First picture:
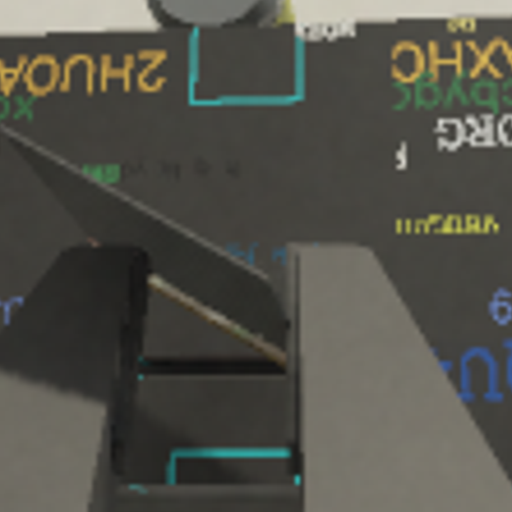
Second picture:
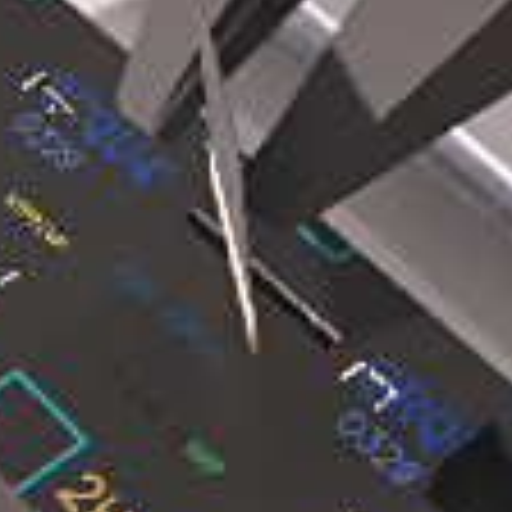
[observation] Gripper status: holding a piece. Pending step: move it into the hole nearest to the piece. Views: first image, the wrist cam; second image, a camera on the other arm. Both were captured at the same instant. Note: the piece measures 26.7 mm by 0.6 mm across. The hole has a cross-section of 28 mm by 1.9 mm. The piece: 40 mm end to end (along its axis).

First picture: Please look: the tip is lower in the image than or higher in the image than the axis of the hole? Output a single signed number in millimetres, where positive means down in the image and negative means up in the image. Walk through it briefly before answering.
Tip at (208, 318), hole at (218, 366)
Gap along the axis ≈ 5.7 mm
Pushed straight in, it lands at (216, 329)
Its miss has a component of 37.3 px up in the image
Scale that way ≈ 9.03 px/mm
Offset = 37.3 / 9.03 = 4.1 mm
Final answer: -4.1

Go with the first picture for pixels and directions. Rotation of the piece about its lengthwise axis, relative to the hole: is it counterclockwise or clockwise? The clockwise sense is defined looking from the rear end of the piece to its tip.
Clockwise

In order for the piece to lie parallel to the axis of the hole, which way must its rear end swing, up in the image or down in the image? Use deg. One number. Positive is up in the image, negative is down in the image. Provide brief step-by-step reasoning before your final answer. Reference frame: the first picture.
Tip at (208, 318)
30 mm back along its center line: (153, 237)
If it were straight, that would be at (150, 245)
The difference has a component of 8.6 px up in the image
At about 11.17 px/mm, that's 8.6 / 11.17 = 0.8 mm
Its rear end leans asin(0.8 / 30) = 2° that way, so its tip points down in the image
Final answer: -2

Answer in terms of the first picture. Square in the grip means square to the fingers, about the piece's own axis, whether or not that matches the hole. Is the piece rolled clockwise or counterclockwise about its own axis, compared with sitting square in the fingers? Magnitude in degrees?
Clockwise, 31 degrees

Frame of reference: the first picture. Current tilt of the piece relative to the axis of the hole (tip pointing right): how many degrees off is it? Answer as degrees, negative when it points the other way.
0

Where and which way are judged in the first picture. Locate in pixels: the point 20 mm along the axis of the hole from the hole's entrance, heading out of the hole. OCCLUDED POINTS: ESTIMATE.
(185, 330)

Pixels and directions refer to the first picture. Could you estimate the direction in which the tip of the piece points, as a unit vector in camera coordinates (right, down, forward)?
[0.11, 0.50, 0.86]

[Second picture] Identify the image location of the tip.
(235, 269)

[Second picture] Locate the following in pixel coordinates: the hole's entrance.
(258, 276)

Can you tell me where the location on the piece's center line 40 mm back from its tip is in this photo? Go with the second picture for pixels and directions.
(216, 60)

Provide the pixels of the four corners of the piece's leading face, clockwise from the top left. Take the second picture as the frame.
(213, 191), (218, 191), (257, 352), (252, 353)

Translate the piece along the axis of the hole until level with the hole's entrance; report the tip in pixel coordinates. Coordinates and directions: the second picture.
(236, 295)

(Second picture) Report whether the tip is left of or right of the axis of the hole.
Left

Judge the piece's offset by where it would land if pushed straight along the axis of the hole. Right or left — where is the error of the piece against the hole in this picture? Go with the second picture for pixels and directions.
Left
